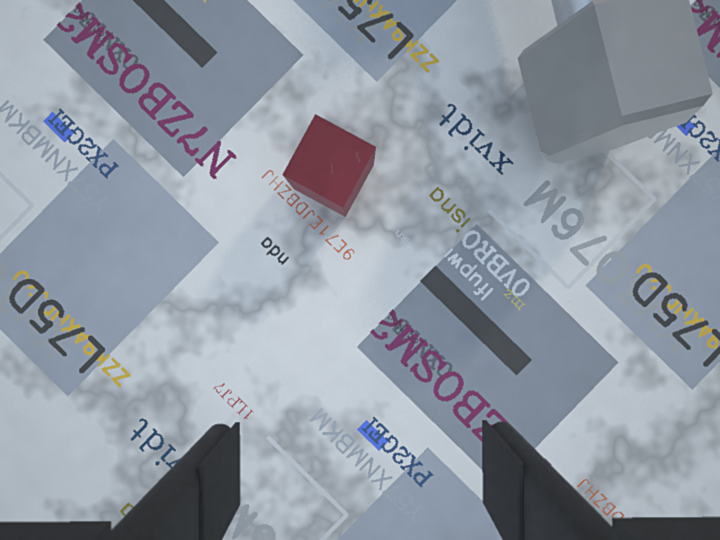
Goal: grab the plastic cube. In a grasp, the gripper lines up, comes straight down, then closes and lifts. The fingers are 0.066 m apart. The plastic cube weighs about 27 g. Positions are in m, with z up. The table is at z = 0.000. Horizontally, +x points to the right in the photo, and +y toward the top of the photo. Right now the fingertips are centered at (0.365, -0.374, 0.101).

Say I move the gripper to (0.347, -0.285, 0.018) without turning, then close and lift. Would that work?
Yes.

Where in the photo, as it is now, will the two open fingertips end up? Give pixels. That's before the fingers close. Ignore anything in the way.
(254, 196) and (392, 195)

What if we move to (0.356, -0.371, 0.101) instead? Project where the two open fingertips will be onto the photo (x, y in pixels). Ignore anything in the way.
(207, 450) and (448, 449)

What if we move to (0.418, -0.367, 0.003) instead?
(398, 359) and (526, 359)

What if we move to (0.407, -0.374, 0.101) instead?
(392, 462) and (633, 461)

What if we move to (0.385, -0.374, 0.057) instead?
(326, 408) and (498, 407)

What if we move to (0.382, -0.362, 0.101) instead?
(304, 417) and (544, 415)

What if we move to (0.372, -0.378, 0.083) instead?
(278, 449) and (485, 447)

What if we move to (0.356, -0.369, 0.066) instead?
(243, 403) and (426, 402)
